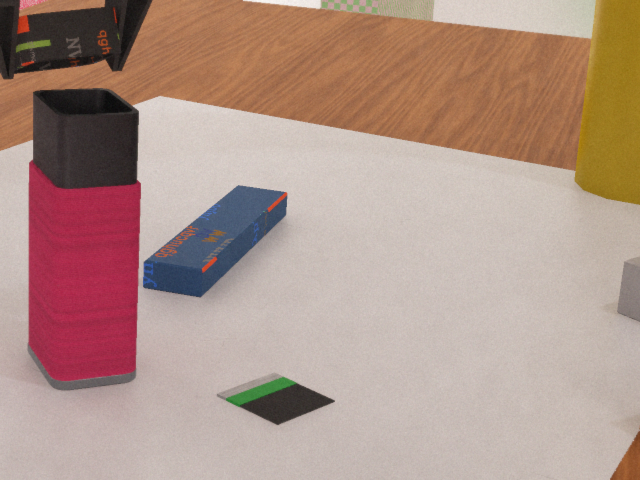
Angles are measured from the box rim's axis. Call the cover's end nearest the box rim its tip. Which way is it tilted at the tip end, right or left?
right
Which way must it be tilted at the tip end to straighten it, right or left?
left
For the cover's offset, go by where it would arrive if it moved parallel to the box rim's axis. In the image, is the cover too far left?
Yes
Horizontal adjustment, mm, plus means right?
7 mm
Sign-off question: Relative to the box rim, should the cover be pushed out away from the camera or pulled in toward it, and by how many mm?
In toward the camera, 14 mm
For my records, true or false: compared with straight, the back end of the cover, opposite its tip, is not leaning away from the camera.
False
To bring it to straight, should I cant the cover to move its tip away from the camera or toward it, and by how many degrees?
Tip away from the camera, 16°
